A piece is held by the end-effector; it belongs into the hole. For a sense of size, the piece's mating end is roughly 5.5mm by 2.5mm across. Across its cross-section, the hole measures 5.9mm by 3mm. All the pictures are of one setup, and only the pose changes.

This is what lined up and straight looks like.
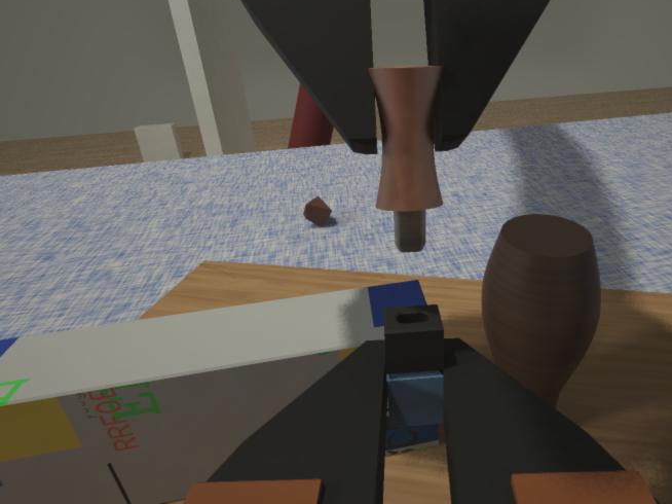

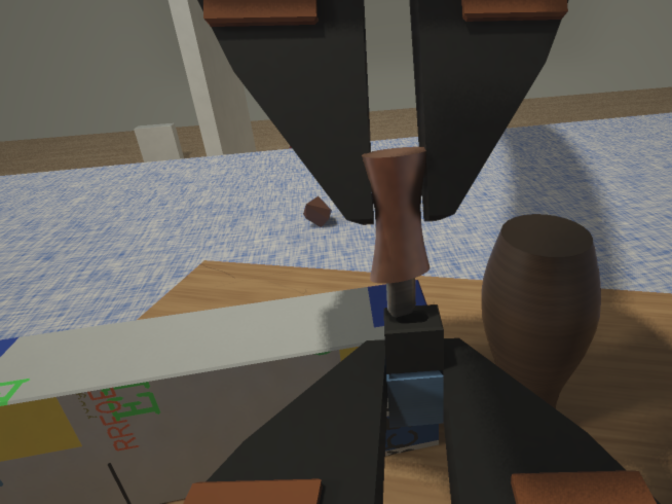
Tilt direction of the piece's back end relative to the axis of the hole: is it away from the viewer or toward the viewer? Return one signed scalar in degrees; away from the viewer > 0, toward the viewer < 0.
0.0

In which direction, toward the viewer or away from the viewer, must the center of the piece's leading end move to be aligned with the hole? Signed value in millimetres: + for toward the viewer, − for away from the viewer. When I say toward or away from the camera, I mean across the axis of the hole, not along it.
0.2

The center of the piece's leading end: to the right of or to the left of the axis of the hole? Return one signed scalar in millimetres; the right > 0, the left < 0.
-1.9

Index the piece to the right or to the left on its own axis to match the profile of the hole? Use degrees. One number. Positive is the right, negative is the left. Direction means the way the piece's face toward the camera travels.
-18.8

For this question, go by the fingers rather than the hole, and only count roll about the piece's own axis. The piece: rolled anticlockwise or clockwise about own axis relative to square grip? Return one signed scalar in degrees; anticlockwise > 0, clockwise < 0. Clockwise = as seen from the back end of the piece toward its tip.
18.8

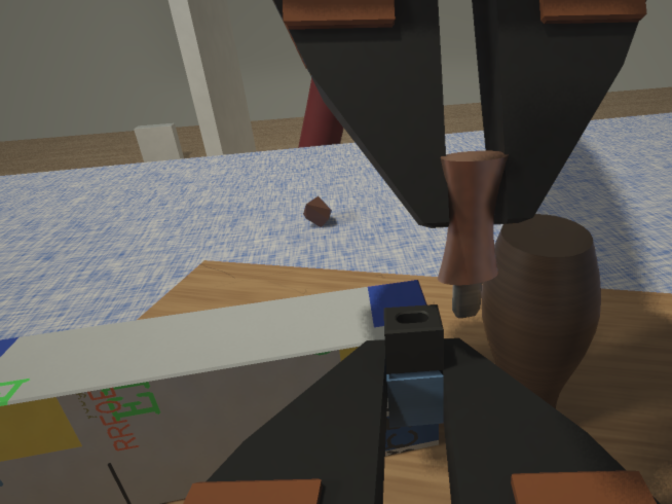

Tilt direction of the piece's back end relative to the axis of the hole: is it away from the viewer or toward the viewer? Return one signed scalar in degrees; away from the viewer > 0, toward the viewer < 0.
-1.6

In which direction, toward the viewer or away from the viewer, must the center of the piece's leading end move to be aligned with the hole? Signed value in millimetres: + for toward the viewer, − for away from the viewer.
0.9

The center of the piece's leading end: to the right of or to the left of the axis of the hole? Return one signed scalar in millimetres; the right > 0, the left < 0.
9.9

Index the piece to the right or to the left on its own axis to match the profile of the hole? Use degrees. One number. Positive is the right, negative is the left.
-10.3

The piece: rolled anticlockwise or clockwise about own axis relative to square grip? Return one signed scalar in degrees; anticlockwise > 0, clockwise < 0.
10.3
